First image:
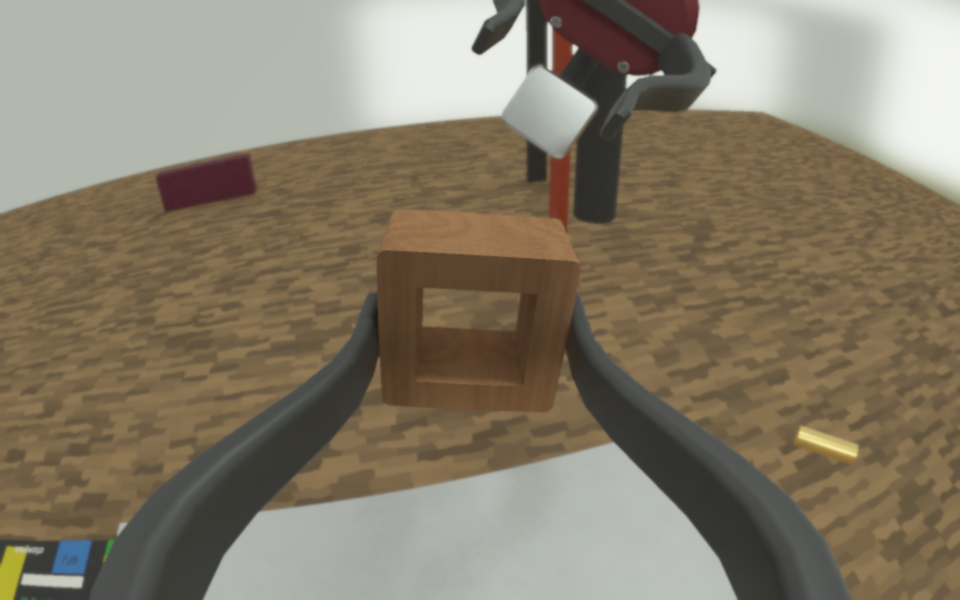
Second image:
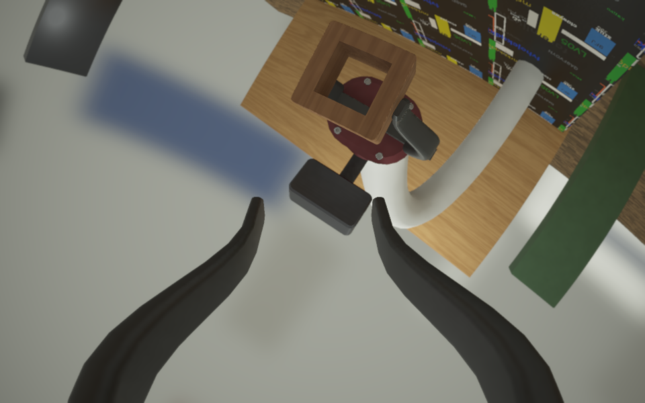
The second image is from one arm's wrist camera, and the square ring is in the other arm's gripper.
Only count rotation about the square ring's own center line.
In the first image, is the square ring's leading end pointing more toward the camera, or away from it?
Away

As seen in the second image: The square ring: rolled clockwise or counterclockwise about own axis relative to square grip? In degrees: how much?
Counterclockwise, 4°
